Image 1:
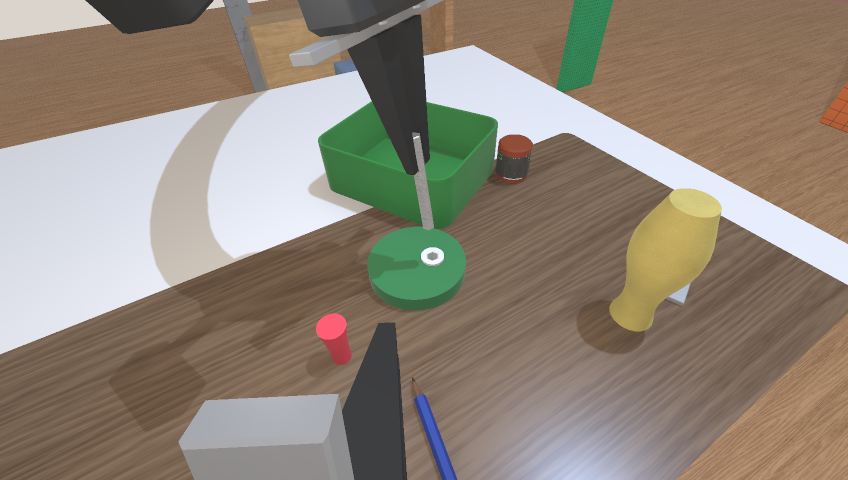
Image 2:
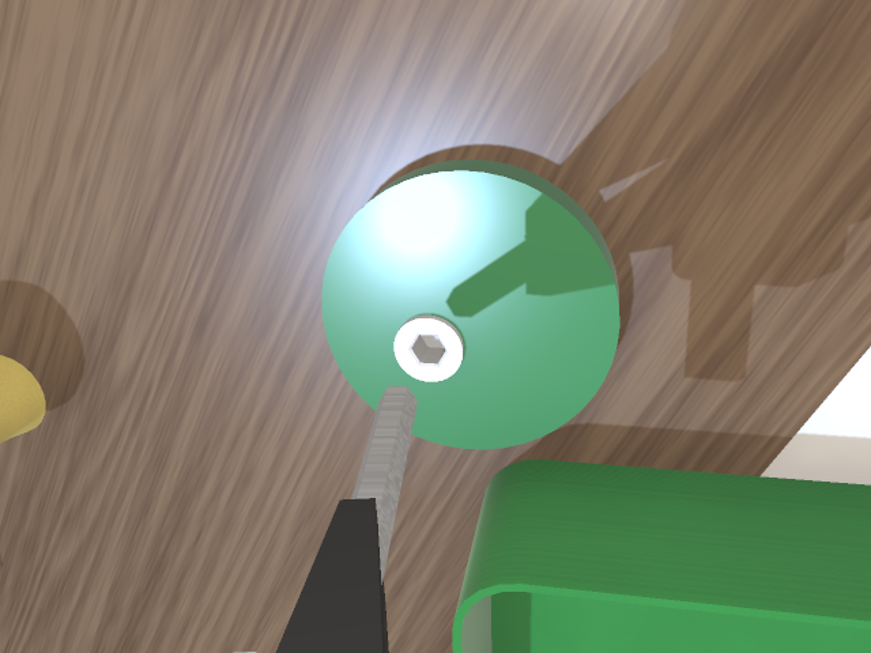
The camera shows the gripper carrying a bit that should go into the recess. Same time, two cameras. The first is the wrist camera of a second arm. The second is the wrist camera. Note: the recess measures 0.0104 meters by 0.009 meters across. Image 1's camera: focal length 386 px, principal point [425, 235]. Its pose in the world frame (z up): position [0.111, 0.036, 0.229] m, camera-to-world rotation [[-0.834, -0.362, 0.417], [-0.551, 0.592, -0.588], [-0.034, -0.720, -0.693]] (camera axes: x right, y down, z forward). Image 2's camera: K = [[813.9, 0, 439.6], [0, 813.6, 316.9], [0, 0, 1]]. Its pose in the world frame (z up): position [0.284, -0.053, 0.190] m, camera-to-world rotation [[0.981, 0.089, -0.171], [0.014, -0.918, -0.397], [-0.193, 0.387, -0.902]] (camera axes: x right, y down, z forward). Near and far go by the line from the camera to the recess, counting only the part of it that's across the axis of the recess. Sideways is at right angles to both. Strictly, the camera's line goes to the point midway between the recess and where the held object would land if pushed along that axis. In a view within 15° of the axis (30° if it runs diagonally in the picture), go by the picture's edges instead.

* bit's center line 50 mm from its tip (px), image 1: [419, 173]
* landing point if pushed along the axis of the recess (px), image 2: [429, 339]

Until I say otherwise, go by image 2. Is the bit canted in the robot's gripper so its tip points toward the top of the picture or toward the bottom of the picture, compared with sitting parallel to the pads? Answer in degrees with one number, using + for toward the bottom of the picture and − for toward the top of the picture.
0
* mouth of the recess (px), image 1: [432, 255]
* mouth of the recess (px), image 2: [428, 350]
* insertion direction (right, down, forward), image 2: [0.19, -0.39, 0.90]
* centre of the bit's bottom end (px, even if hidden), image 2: [398, 400]

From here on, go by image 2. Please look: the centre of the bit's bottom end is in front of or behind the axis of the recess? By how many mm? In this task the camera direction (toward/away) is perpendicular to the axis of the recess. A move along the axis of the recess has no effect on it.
in front, 4 mm

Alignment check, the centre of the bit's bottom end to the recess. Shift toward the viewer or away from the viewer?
away
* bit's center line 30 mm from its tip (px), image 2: [382, 469]
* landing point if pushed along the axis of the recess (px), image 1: [429, 258]
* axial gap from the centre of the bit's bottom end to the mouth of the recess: 37 mm
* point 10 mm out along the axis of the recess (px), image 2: [420, 365]
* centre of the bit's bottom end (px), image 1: [428, 227]
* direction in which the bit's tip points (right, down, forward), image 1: [0.13, 0.76, 0.63]
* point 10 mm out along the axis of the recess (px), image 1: [432, 247]

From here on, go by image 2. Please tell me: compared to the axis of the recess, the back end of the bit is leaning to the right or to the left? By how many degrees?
right, 7°

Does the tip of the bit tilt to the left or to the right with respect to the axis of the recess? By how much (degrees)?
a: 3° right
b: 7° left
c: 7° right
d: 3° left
b
